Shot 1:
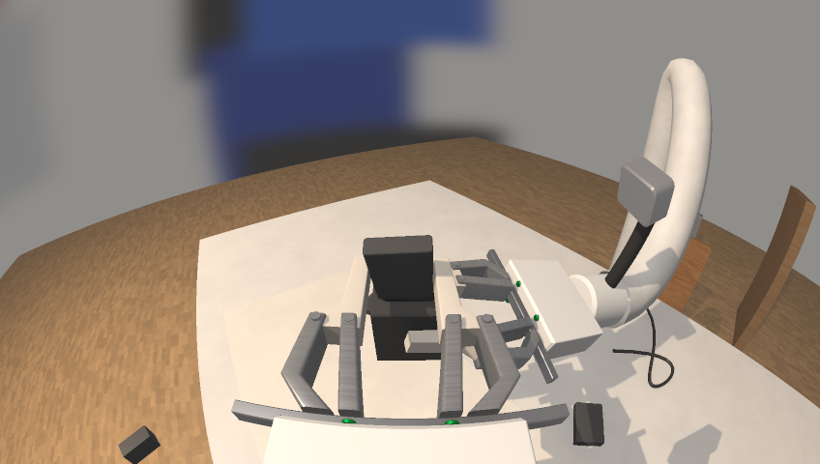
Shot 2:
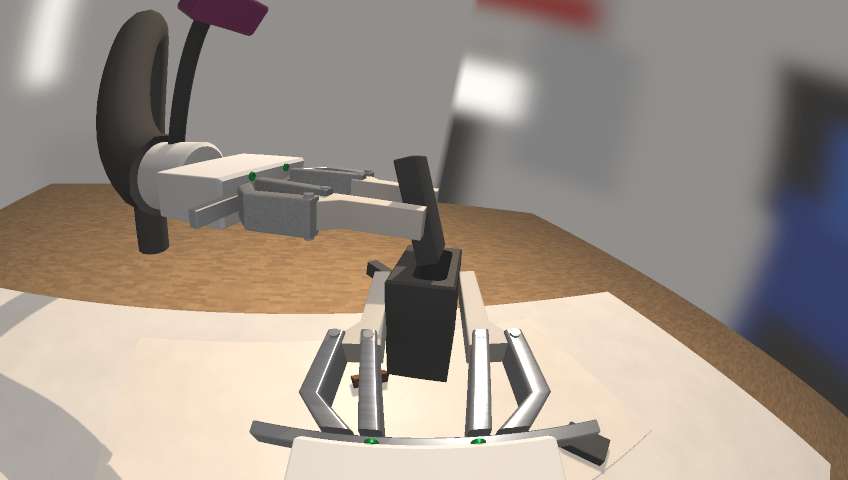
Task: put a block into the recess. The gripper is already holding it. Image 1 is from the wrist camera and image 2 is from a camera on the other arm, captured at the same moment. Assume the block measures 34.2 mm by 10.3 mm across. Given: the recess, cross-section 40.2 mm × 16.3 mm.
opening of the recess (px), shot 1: (412, 291)
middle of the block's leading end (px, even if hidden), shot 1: (404, 291)
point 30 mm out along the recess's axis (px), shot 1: (413, 256)
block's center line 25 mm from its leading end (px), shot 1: (401, 271)
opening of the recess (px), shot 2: (434, 263)
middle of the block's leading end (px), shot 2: (432, 255)
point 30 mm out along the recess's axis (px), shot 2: (437, 205)
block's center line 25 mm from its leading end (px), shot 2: (422, 208)
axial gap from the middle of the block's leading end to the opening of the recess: 2.4 mm
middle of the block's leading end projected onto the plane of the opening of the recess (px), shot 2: (432, 259)
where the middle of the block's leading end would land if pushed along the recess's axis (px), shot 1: (404, 293)
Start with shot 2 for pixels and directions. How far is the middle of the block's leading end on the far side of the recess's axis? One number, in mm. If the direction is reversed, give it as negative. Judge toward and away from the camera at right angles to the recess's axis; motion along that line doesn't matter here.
5.0
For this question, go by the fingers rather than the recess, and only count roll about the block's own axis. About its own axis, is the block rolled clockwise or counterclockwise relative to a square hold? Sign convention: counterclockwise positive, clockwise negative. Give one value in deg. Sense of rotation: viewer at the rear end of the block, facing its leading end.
1
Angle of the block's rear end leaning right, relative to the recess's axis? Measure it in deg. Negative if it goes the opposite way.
-15
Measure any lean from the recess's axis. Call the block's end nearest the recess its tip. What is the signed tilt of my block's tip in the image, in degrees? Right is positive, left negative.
15°
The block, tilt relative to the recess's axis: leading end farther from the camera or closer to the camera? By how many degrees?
6 deg closer
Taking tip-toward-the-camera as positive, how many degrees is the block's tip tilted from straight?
6 degrees
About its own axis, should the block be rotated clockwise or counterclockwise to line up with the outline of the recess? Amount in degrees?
0 deg
